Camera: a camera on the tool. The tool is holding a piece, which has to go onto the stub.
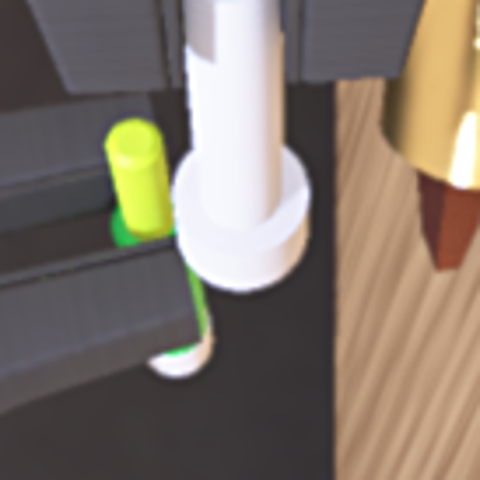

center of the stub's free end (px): (133, 141)
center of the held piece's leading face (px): (242, 229)
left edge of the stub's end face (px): (115, 144)
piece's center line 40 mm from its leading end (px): (233, 46)
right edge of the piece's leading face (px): (305, 218)
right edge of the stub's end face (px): (152, 137)
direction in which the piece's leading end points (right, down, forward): [0.01, 0.52, 0.85]
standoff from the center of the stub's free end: 5.9 mm
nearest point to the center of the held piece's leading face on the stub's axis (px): (128, 119)
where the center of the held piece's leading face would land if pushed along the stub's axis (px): (244, 248)

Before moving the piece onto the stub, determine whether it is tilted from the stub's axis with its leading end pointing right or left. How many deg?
left, 1 degree

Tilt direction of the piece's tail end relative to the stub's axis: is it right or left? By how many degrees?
right, 1 degree

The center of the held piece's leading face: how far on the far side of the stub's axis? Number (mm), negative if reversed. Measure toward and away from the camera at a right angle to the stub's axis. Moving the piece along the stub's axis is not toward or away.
-14.6

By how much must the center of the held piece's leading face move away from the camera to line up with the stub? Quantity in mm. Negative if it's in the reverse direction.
14.6

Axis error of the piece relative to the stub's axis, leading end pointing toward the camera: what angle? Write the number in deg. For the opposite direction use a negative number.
2

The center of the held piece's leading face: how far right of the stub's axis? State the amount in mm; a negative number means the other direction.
10.1

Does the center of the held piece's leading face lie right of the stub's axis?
yes
